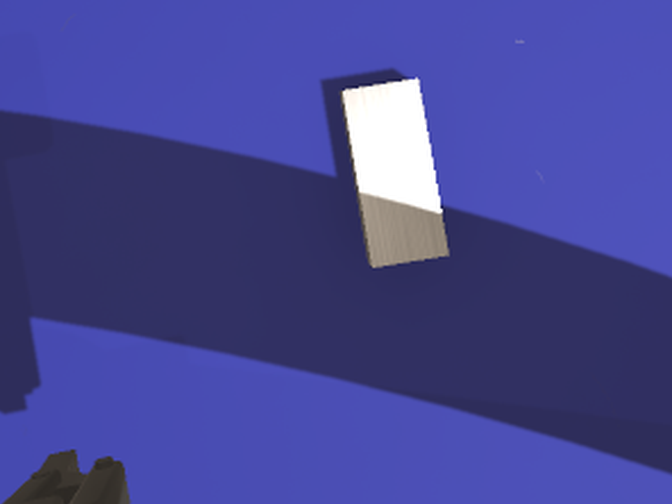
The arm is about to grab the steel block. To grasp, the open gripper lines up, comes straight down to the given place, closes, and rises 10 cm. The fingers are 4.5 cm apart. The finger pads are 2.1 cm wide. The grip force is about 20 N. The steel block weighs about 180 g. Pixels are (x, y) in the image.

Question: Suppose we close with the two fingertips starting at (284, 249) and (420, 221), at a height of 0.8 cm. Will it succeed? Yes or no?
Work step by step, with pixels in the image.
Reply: Way in: a finger hits the steel block at (418, 190).
Answer: No
